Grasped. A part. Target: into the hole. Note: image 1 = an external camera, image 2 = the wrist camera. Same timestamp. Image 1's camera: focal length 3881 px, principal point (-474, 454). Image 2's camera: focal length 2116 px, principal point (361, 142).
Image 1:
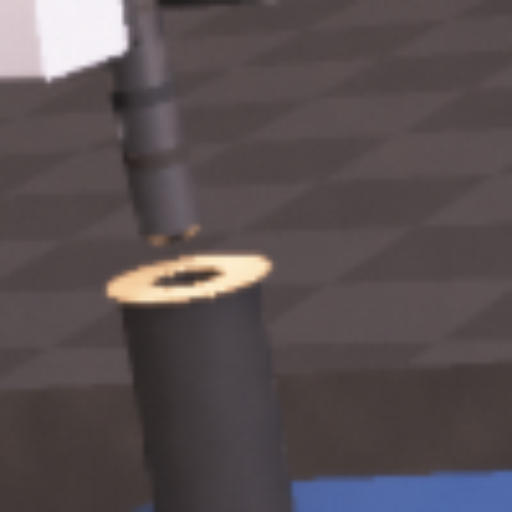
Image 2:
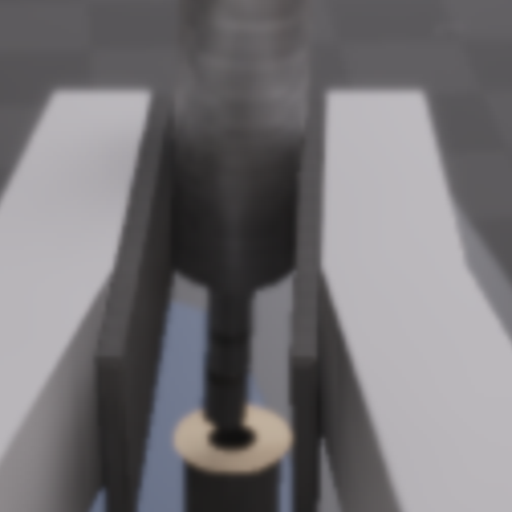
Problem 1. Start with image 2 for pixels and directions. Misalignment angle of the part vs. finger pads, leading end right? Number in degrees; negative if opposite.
-4
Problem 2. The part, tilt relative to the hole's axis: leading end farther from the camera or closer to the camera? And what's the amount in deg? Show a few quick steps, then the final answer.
Leading end at (224, 420)
30 mm back along its center line: (243, 56)
If it were straight, that would be at (226, 52)
The difference has a component of 3.4 px closer to the camera
At about 6.07 px/mm, that's 3.4 / 6.07 = 0.6 mm
Its upper end leans asin(0.6 / 30) = 1° that way, so its leading end points farther from the camera
Final answer: farther, 1 degree
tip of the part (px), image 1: (172, 236)
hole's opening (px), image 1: (187, 278)
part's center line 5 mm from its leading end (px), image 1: (154, 148)
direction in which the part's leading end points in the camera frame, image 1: [0.23, 0.94, 0.27]
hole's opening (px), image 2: (232, 437)
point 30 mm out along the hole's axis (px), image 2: (234, 76)
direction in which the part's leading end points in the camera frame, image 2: [-0.07, 0.88, 0.46]
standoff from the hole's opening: 2.2 mm
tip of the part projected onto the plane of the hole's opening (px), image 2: (224, 445)
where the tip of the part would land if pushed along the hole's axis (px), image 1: (178, 275)
